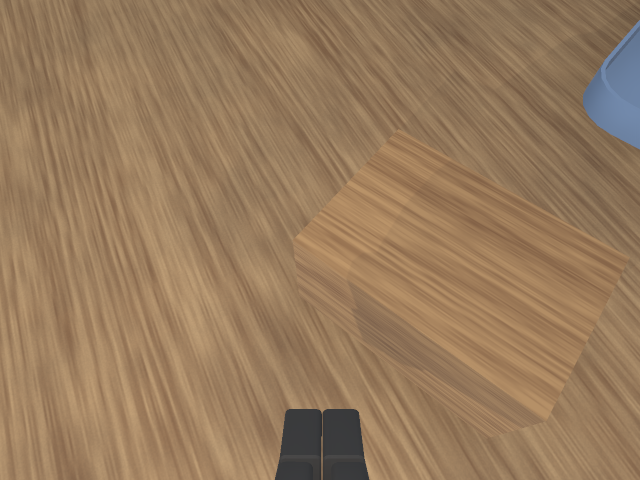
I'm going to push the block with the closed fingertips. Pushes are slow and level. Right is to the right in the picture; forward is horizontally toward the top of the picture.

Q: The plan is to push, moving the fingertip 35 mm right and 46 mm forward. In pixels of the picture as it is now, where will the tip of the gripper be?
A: (424, 293)

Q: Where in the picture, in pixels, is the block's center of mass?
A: (441, 279)

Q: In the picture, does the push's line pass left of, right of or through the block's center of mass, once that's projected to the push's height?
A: Through it

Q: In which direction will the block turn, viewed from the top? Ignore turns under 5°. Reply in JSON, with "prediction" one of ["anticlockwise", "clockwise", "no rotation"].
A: {"prediction": "no rotation"}
